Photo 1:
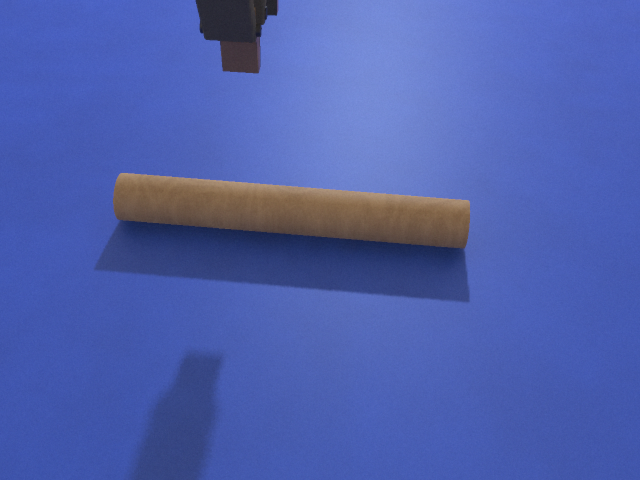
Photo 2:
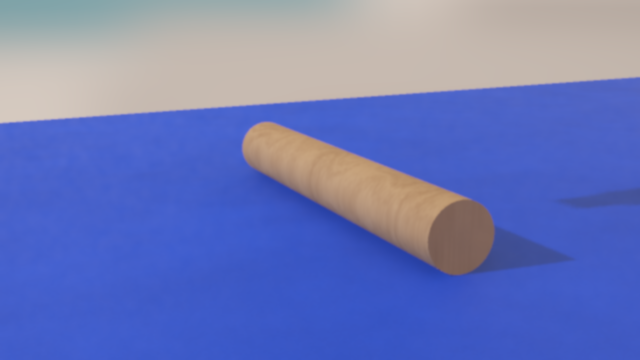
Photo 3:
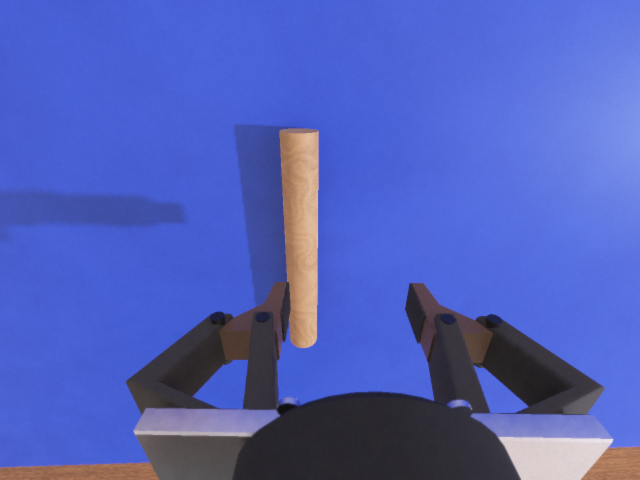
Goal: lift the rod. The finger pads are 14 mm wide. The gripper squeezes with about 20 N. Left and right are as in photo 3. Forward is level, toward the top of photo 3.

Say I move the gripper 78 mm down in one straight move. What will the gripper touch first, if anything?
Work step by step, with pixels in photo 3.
Path of the gripper's tip: [348, 295] to [340, 220]
Height above the table: 78 mm to 0 mm
After 58 mm, a finger hits the rod at [299, 223].
Answer: The rod

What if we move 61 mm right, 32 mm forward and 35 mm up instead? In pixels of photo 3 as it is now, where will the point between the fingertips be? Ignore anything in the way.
[602, 288]

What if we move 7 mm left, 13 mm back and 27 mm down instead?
[330, 281]

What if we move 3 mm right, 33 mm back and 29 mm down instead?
[347, 309]

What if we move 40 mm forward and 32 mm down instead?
[347, 180]
